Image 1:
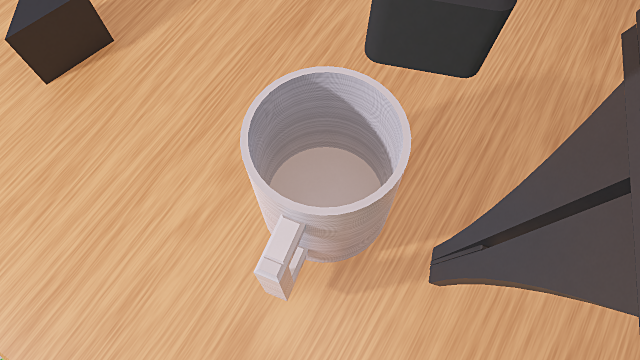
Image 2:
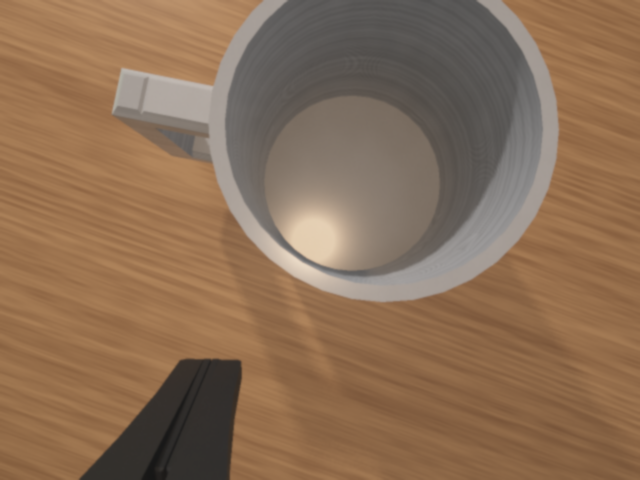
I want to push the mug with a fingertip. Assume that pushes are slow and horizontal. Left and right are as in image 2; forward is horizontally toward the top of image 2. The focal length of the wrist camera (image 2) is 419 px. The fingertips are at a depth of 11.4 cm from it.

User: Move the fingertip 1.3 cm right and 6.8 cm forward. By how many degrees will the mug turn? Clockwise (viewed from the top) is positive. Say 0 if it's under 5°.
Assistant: 30

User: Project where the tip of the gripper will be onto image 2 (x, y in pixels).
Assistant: (262, 117)

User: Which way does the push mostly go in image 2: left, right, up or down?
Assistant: up
